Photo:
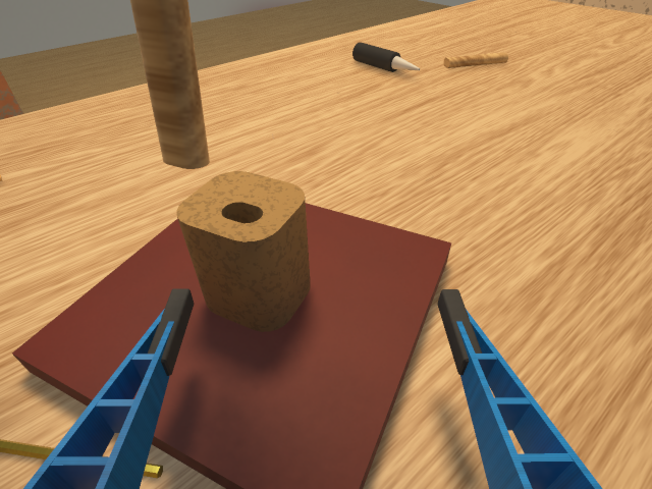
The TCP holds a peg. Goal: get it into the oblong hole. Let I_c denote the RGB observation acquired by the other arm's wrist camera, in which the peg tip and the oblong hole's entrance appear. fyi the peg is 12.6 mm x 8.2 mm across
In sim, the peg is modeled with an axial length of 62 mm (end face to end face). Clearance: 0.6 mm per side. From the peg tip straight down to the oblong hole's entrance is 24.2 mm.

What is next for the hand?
Swing the peg's back end 5° to the left and 5° toward the viewer, pivoting on its tip. Shift the peg 11.8 mm to the right and 6.6 mm away from the viewer. Then guide it straight in.

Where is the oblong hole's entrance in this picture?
[242, 212]

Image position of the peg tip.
[186, 160]

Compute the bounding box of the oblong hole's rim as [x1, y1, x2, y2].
[221, 202, 263, 223]

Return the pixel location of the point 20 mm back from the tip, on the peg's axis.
[172, 79]

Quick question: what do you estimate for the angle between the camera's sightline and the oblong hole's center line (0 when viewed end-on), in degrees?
54°

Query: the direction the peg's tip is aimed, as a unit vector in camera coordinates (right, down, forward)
[-0.04, 0.82, 0.57]

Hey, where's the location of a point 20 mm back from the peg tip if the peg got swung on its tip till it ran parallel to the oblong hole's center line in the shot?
[164, 82]

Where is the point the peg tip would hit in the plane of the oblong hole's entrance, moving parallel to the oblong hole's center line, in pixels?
[206, 233]
